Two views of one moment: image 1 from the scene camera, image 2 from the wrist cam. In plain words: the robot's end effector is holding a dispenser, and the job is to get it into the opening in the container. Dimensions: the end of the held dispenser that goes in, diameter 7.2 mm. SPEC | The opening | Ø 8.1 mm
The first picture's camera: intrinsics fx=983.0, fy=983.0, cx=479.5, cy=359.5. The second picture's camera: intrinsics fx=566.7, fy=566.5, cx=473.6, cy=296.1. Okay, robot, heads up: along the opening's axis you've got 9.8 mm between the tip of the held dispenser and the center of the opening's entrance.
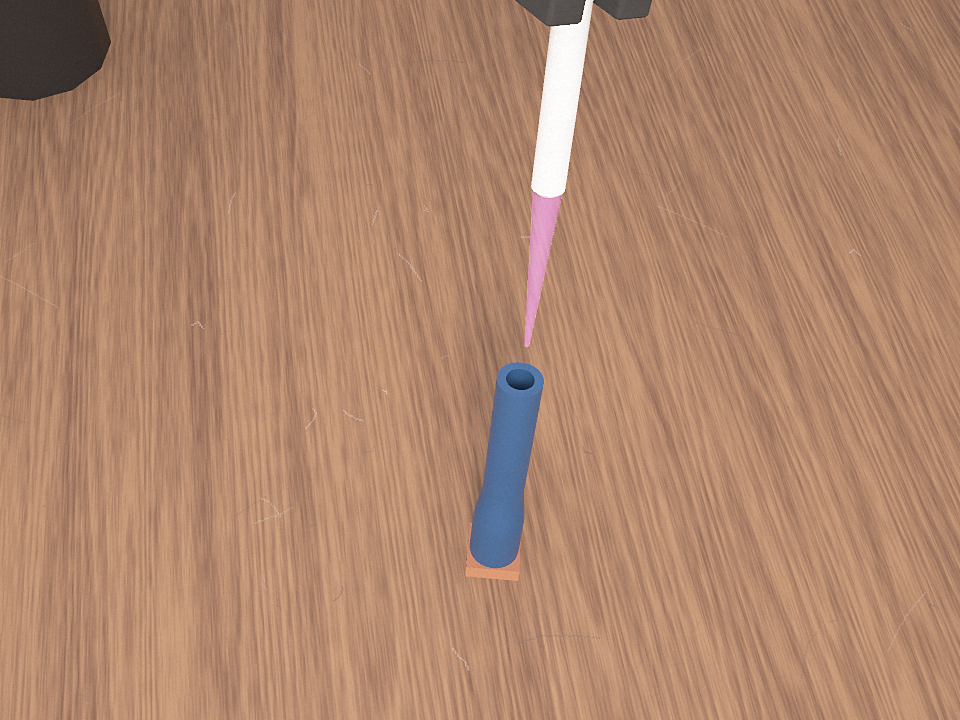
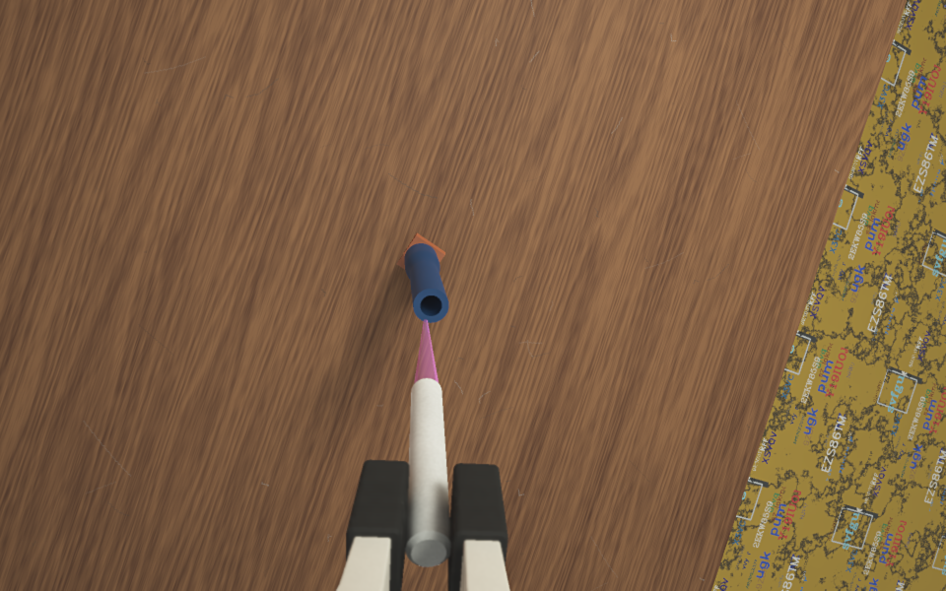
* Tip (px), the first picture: (526, 345)
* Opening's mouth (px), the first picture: (520, 379)
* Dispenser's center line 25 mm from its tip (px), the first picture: (536, 271)
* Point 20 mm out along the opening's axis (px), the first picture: (528, 328)
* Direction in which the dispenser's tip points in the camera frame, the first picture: [-0.07, 0.76, 0.65]
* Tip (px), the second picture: (425, 321)
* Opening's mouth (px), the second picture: (431, 305)
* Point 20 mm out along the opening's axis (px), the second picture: (434, 322)
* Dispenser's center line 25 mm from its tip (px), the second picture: (425, 352)
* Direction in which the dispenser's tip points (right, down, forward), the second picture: [-0.09, -0.35, 0.93]
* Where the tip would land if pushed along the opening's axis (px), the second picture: (424, 313)
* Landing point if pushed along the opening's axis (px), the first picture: (522, 369)

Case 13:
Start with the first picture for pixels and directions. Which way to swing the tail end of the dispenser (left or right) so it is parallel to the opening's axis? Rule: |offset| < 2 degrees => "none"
none

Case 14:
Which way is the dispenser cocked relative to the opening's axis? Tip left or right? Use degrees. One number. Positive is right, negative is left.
1

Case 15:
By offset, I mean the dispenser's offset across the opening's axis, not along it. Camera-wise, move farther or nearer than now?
Nearer

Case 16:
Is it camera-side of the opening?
No.

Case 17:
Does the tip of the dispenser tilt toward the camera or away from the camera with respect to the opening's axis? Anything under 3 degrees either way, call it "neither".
Toward

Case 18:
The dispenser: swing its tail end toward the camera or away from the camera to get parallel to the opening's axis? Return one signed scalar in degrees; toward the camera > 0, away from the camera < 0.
5
